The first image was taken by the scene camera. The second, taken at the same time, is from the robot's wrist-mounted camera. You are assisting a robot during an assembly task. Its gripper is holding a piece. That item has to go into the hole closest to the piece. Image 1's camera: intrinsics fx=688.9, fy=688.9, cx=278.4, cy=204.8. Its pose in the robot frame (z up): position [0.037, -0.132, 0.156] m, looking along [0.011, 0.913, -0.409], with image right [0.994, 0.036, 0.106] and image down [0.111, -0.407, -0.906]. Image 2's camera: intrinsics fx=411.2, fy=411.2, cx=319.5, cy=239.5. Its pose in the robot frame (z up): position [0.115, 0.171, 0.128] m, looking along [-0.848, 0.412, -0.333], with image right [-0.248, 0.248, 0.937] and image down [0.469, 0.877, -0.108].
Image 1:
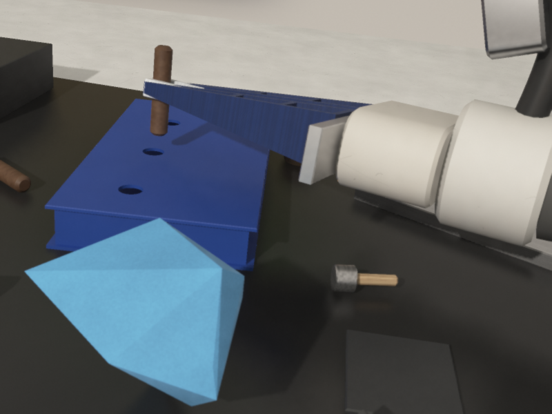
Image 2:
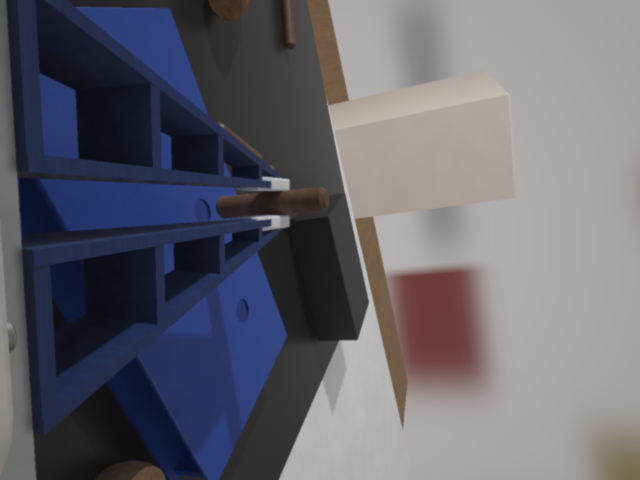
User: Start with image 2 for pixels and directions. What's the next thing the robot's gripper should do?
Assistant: Swing the piece's tail end 3° up in the image, pivoting on its tip. Move the piece 3.1 mm farther from the camera. Then push it straight in.
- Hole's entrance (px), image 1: (153, 151)
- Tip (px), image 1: (158, 134)
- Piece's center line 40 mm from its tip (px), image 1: (163, 60)
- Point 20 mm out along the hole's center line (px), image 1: (154, 116)
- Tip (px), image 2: (219, 208)
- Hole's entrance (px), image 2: (203, 211)
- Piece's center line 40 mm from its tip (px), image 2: (309, 200)
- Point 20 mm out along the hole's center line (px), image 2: (243, 205)
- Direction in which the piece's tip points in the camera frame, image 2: [-0.95, 0.05, 0.32]
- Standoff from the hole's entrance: 10.7 mm
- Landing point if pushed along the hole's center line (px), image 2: (198, 211)
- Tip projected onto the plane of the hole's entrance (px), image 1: (157, 153)
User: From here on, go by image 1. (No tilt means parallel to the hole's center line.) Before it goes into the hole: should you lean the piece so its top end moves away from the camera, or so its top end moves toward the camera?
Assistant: toward
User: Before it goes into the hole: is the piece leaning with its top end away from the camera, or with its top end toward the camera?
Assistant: away
